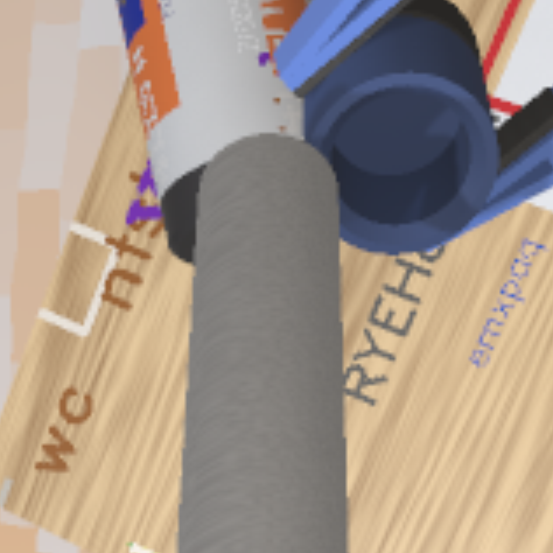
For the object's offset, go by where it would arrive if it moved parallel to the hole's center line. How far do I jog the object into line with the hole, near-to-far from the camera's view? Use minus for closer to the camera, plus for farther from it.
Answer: +2.6 mm
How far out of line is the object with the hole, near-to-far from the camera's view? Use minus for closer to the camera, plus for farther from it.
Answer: -2.6 mm
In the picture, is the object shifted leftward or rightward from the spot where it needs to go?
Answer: It's shifted leftward.
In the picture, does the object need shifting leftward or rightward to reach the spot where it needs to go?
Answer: It needs shifting rightward.
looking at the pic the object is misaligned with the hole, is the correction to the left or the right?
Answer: to the right
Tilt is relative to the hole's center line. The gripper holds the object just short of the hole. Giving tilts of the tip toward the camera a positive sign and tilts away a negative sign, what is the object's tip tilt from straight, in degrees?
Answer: +5°
